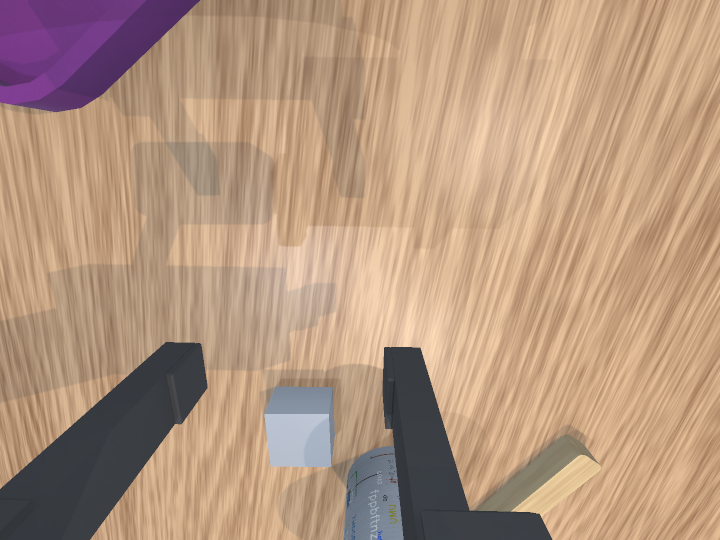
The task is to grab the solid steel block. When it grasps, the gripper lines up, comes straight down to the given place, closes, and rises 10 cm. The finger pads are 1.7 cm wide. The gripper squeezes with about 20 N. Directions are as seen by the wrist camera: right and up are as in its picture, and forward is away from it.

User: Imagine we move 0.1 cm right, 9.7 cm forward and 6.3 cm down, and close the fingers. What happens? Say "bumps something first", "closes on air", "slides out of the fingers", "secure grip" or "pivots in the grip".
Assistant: bumps something first

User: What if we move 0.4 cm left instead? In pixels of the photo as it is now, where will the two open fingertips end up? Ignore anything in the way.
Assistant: (194, 365) and (372, 369)

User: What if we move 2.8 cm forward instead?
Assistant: (236, 346) and (378, 349)

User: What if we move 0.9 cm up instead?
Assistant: (205, 337) and (383, 341)

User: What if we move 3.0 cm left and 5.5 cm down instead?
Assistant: (115, 531) and (292, 535)

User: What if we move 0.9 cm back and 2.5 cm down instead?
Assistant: (190, 457) and (385, 461)

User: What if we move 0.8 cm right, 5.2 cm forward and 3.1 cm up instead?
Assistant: (271, 272) and (391, 274)

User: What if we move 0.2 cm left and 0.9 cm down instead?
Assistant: (198, 391) and (375, 395)

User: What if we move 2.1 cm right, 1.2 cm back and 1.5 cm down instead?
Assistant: (256, 429) and (456, 433)
